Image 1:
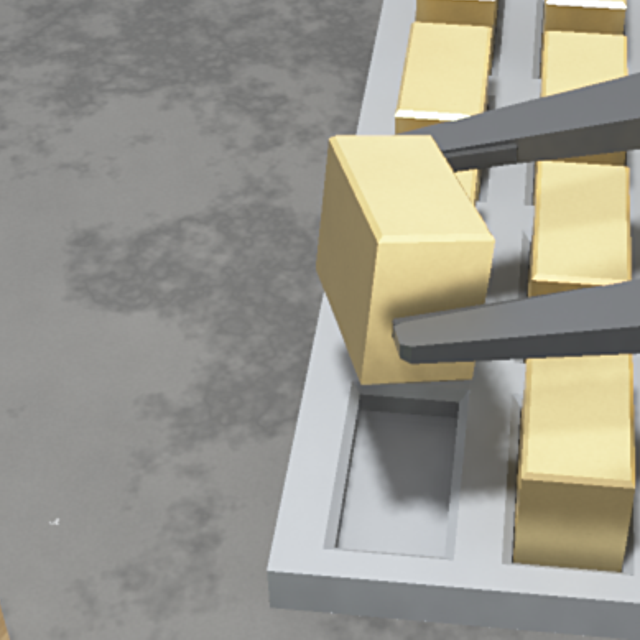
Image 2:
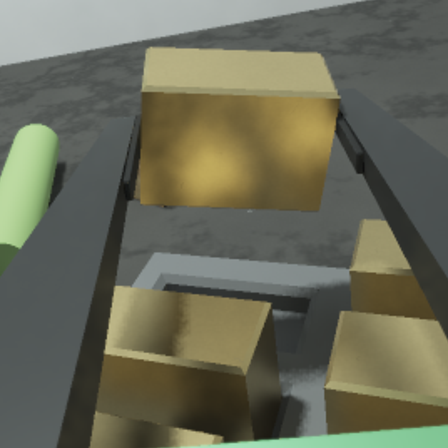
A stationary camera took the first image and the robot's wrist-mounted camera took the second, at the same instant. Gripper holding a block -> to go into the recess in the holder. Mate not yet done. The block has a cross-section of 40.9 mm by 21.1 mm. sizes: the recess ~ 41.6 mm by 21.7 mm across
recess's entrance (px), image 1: (400, 465)
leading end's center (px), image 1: (389, 325)
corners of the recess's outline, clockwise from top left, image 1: (359, 387), (459, 395), (444, 551), (334, 541)
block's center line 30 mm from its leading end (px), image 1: (407, 187)
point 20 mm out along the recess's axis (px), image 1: (400, 398)
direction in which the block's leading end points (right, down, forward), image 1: [-0.12, 0.87, 0.48]
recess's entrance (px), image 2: (223, 309)
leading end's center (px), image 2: (226, 184)
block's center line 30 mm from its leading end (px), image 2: (237, 72)
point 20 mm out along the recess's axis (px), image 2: (214, 244)
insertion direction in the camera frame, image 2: [0.15, 0.91, 0.38]
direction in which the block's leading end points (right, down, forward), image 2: [-0.03, 0.85, 0.53]
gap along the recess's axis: 35.8 mm
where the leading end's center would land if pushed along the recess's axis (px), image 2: (242, 304)
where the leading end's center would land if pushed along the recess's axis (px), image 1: (388, 448)

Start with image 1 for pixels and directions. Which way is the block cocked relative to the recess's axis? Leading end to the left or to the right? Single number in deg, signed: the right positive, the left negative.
-6

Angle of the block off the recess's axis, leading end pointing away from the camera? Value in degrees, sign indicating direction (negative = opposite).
-12

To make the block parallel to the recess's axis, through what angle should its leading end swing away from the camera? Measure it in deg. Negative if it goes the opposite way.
12

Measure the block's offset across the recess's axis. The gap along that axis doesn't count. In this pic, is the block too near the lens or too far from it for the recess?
Too far

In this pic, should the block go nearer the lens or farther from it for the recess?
Nearer

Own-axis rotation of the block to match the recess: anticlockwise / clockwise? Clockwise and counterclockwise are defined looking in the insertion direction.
clockwise

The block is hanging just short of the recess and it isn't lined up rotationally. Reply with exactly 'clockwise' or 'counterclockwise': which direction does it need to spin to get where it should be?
clockwise
